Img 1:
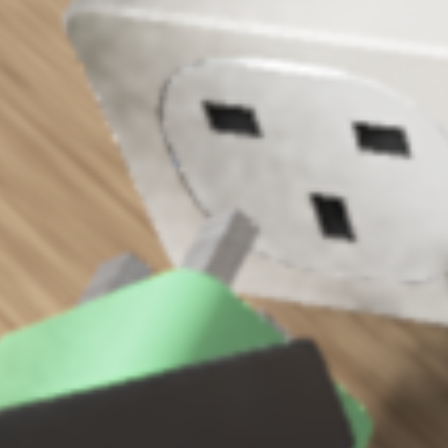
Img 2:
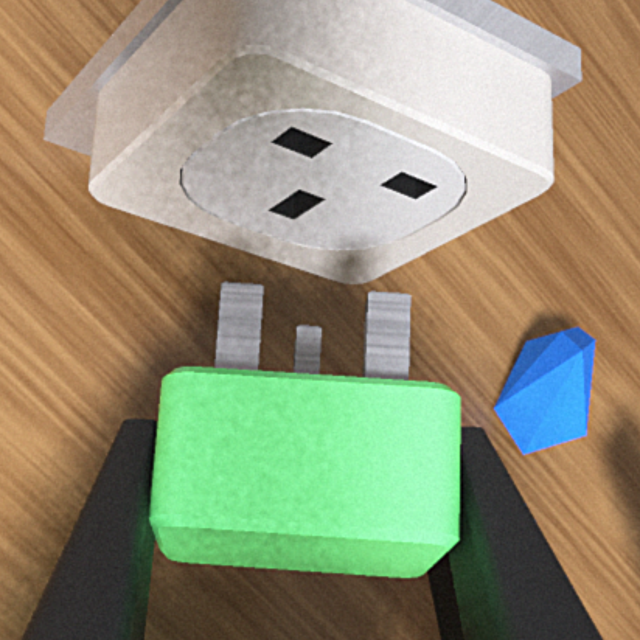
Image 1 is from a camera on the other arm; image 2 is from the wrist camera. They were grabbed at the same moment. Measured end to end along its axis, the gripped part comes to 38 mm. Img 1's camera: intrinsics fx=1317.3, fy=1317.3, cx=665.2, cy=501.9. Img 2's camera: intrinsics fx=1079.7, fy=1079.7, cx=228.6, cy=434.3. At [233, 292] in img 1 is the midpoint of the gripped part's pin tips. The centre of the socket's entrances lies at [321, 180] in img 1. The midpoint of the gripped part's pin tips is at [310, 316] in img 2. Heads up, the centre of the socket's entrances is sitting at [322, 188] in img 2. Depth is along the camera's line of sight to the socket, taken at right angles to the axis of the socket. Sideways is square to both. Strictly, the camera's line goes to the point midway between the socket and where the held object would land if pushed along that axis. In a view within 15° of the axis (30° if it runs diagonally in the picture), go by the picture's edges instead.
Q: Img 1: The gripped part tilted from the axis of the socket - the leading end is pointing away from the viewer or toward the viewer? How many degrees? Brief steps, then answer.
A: If it were straight, the gripped part would be seen about 56° from end-on
It's seen about 56° from end-on
Its back end leans 56 - 56 = 0°
Final answer: 0°

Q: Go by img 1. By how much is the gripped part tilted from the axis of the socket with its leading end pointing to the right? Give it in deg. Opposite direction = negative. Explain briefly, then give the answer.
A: Leading end at [233, 292]
10 mm back along its center line: [204, 348]
If it were straight, that would be at [205, 348]
The difference has a component of 0.9 px to the left
At about 8.16 px/mm, that's 0.9 / 8.16 = 0.1 mm
Its back end leans asin(0.1 / 10) = 1° that way, so its leading end points to the right
Final answer: +1

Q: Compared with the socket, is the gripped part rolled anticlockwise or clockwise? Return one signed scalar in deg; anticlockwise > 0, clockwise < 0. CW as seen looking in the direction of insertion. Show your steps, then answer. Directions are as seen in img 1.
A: Across its leading end, its midline runs from [167, 233] to [294, 346]
Matched to the socket, that would run from [208, 231] to [256, 347]
So it's rolled about 32° anticlockwise
Final answer: +32

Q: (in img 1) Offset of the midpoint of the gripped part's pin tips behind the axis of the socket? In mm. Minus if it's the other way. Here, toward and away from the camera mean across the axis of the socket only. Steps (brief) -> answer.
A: Img 1: leading end at [233, 292], socket at [321, 180]
Img 2: leading end at [310, 316], socket at [322, 188]
Let g be the gap along the axis, d the offset away from img 1's camera, and s the offset to the right in img 1
s ≈ -4.0 mm
In img 1 it looks 18.7 mm out along the axis: 0.77 g + 0.64 d + 0.01 s = 18.7
In img 2 it looks -1.0 mm across the axis (right is positive): -0.91 d + 0.4 s = -1.0
Solving: g = 24.9 mm, d = -0.7 mm
Final answer: -0.7
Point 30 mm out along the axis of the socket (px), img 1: [247, 335]
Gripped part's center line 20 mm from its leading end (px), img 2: [304, 436]
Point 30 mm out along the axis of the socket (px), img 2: [315, 354]
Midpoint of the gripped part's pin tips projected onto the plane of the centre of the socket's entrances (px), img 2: [316, 176]
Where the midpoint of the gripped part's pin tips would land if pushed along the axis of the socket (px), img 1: [297, 164]

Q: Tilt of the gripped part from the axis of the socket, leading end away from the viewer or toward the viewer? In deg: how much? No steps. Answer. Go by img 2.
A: 0°
